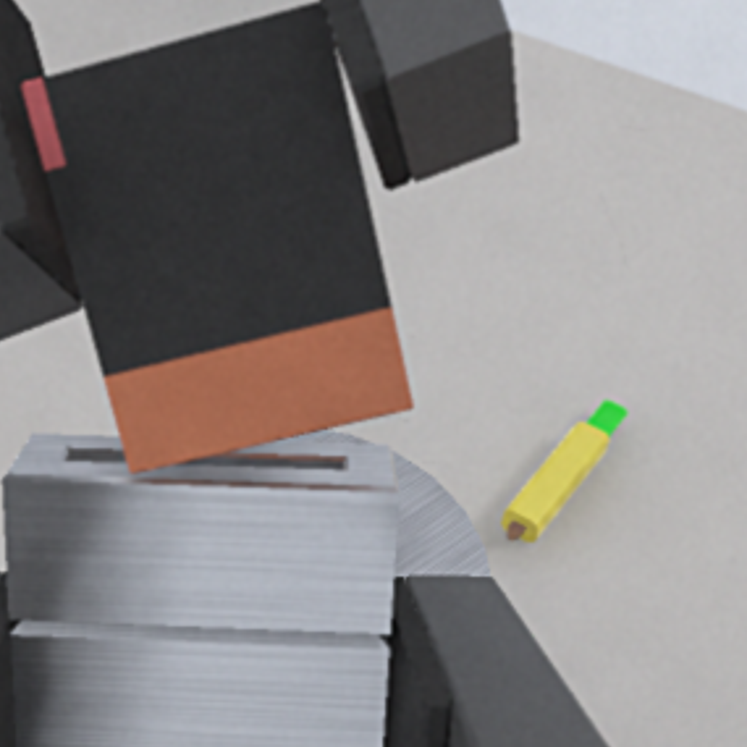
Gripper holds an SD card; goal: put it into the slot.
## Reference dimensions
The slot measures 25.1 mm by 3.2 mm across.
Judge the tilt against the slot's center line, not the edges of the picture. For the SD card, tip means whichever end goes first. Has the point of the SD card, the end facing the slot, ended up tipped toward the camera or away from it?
Toward the camera
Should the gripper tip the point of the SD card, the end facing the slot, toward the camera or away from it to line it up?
Away from it
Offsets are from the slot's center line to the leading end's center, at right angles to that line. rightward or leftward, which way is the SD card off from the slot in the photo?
rightward
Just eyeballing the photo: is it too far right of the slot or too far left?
It's too far right.
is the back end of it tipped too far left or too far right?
left
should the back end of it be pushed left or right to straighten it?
right
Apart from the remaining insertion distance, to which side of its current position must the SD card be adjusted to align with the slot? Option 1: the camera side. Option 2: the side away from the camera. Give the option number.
2
